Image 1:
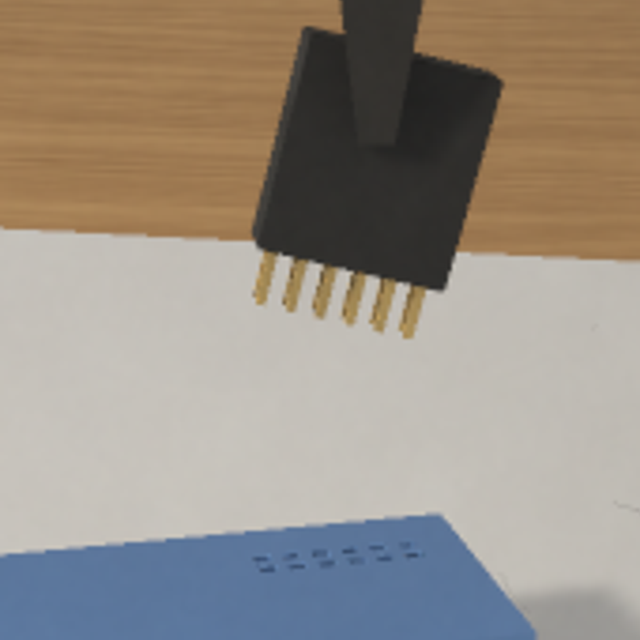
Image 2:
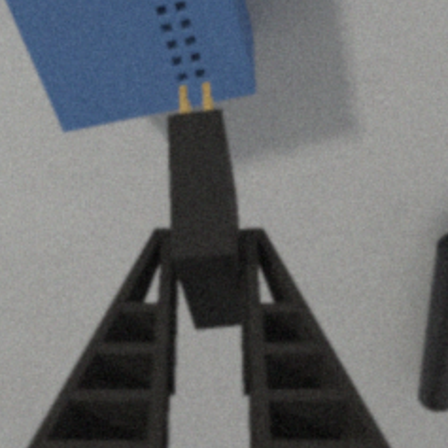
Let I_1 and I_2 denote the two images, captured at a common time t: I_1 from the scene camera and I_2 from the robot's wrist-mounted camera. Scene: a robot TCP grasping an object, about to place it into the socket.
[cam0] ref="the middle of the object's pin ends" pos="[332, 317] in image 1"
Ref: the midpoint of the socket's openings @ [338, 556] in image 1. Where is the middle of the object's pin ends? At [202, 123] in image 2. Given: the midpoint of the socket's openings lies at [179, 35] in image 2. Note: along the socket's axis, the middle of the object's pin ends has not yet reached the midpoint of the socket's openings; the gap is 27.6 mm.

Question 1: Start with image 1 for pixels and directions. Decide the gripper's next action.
Tilt the object's back end 15.6° to the left and 3.2° toward the viewer, pivoting on its tip. Twist it 6.4° anticlockwise, as seen from its back end. Shift the object 4.6 mm toward the viewer. Then slide it straight in.
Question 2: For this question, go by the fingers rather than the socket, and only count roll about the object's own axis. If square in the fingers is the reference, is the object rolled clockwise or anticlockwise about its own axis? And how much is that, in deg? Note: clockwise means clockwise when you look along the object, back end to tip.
7.1° anticlockwise
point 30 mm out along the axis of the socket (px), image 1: [335, 307]
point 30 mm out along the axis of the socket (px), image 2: [172, 134]
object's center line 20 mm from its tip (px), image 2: [208, 230]
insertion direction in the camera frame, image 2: [0.01, -0.71, 0.71]
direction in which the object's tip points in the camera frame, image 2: [-0.05, -0.87, 0.49]
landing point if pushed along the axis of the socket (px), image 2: [204, 33]
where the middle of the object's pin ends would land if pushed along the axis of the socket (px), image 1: [335, 542]
